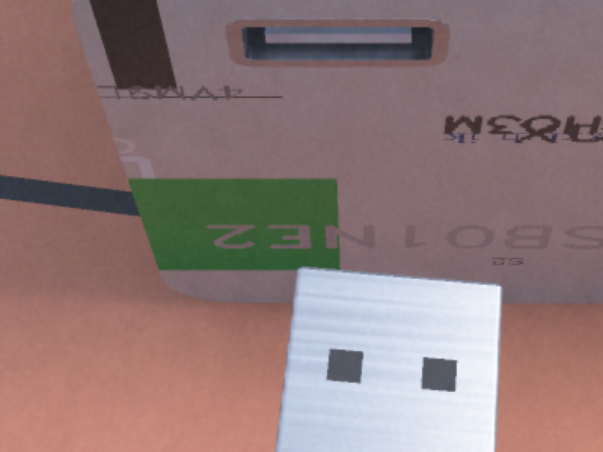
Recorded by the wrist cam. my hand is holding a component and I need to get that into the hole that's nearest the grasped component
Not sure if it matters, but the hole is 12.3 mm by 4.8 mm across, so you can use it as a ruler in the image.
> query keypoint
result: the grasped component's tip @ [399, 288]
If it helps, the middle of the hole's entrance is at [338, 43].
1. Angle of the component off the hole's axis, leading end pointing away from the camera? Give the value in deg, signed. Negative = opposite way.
4
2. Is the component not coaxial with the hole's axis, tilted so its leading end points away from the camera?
Yes
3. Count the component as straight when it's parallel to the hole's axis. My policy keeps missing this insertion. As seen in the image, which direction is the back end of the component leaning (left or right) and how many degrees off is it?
Left, 5 degrees
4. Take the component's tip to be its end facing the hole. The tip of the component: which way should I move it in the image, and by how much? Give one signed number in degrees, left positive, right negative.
5°
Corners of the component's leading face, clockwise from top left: [297, 264], [503, 282], [497, 311], [299, 293]
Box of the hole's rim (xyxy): [240, 26, 434, 59]
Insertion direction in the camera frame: [0.00, -0.84, 0.54]
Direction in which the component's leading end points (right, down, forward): [0.09, -0.80, 0.60]
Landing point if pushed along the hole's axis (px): [396, 41]
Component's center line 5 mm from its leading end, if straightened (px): [400, 374]
